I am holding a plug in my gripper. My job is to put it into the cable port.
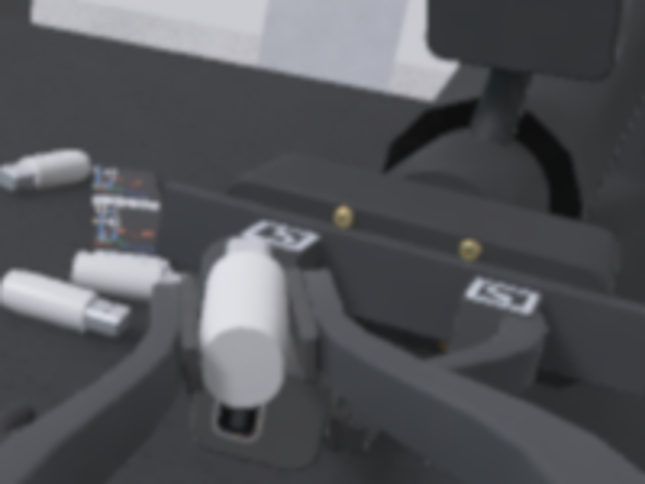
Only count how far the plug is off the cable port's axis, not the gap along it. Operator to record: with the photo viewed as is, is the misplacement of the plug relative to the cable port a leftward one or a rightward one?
Rightward
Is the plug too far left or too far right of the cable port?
right
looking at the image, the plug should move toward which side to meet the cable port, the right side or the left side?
the left side
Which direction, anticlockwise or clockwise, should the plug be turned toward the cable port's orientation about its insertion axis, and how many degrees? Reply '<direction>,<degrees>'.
clockwise,12.6
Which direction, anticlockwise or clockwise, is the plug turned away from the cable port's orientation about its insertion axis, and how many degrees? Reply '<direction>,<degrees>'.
anticlockwise,12.6
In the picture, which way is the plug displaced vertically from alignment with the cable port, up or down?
Up
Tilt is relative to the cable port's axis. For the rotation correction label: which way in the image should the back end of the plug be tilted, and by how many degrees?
Left, 10.6°
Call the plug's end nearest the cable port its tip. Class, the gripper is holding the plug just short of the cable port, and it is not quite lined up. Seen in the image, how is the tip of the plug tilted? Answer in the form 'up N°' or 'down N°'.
up 2.5°
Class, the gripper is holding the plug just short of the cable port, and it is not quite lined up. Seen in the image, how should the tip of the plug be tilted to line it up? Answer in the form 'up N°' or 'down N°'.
down 2.5°
